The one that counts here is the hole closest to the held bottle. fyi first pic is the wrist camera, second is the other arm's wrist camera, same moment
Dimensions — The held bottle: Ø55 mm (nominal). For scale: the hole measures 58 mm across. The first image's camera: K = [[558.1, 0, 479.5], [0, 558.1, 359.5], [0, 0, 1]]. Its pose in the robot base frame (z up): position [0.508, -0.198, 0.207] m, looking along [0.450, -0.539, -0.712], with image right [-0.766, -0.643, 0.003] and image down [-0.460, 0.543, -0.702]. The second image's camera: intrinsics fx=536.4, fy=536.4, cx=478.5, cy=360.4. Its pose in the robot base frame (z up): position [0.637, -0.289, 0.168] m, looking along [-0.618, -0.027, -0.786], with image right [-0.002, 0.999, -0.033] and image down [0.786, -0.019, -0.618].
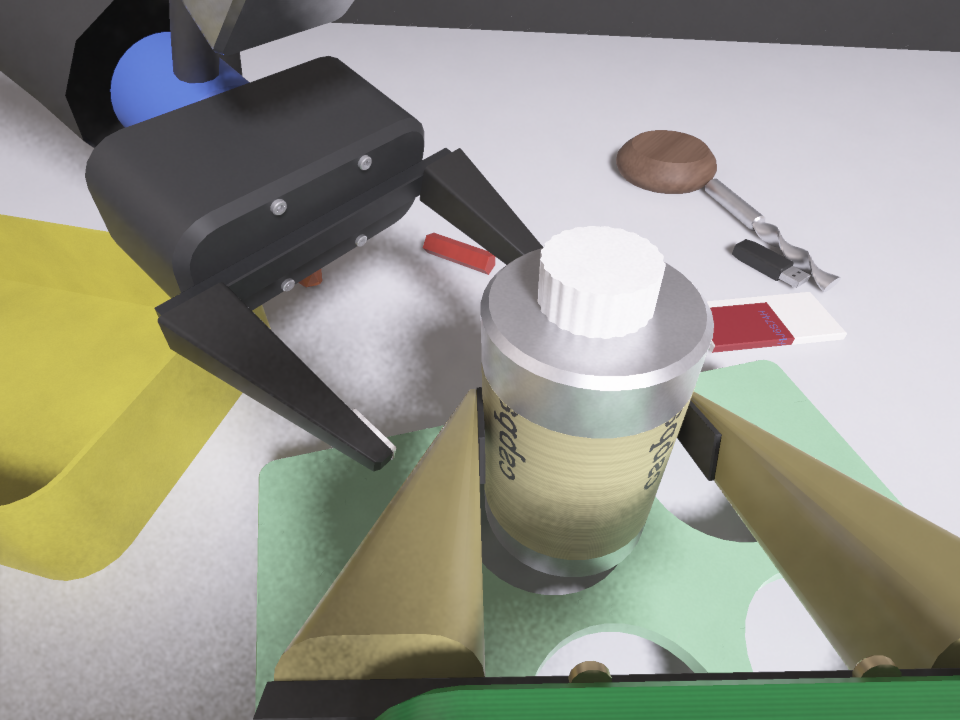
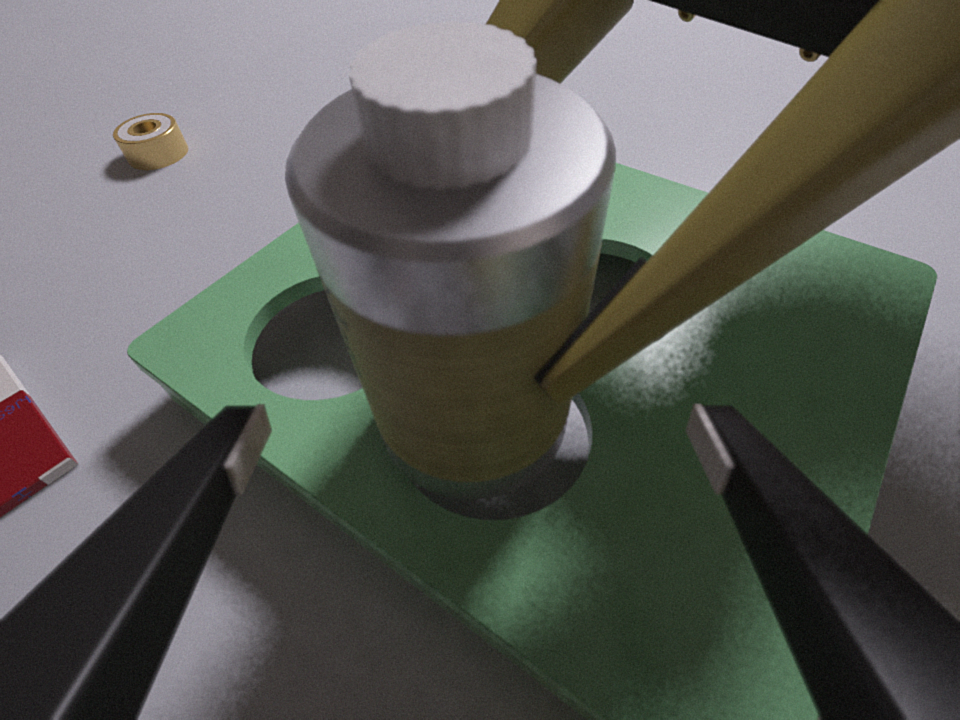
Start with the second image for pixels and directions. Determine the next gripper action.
Shift the held bottle 0.6 cm right and 0.3 cm to the near side. Then slide it straight in.
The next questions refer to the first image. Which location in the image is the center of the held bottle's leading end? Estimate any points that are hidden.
[563, 503]
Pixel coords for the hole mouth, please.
[545, 511]
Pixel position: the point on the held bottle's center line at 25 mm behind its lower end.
[570, 460]
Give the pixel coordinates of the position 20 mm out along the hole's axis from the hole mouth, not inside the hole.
[551, 480]
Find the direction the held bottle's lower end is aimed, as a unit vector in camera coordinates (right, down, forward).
[0.02, 0.72, 0.69]
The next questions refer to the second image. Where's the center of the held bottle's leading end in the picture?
[473, 414]
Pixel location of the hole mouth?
[493, 425]
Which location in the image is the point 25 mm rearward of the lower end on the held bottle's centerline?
[469, 365]
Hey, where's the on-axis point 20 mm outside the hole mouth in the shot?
[492, 387]
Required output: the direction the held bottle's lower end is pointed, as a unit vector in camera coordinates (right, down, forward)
[0.04, 0.59, 0.81]
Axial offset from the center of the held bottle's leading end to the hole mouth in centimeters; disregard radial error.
0.2 cm
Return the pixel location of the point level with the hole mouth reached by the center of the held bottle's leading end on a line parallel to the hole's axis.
[474, 416]
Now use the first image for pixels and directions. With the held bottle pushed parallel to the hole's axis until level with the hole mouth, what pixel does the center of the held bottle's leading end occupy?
[562, 505]
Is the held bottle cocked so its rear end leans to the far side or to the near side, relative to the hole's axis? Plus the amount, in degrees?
1° to the far side
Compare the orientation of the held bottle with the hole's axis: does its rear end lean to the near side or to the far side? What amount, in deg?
1° to the far side
